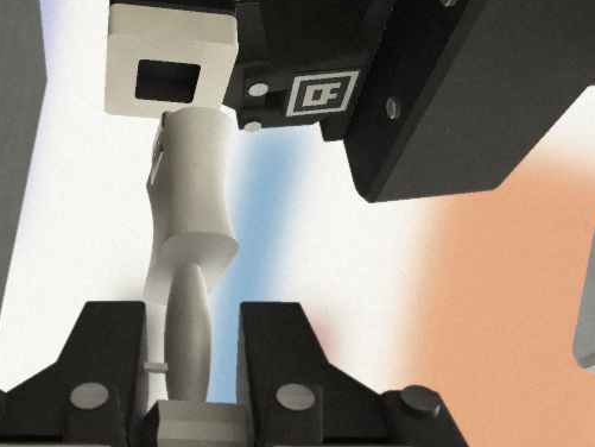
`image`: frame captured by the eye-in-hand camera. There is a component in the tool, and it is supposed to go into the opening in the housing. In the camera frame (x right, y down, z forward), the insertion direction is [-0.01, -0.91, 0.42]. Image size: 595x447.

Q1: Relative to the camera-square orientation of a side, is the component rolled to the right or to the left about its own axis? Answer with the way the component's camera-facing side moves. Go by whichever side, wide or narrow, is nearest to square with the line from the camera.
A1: right
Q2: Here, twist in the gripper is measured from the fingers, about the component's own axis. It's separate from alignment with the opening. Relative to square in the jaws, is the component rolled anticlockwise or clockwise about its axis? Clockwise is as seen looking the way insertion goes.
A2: clockwise
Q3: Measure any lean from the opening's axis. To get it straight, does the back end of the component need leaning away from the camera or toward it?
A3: Away from the camera
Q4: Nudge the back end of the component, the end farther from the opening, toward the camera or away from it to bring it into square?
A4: Away from it
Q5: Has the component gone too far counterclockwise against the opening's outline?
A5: No
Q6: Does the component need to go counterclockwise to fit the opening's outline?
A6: Yes
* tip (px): (186, 132)
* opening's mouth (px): (166, 82)
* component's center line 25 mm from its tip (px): (186, 249)
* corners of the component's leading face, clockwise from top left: (163, 110), (222, 119), (207, 153), (152, 145)
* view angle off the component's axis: 53 deg
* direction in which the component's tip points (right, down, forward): [0.00, -0.89, 0.45]
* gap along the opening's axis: 11.7 mm
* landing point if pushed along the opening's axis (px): (186, 83)
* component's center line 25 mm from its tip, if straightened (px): (187, 252)
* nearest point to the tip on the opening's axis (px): (166, 131)
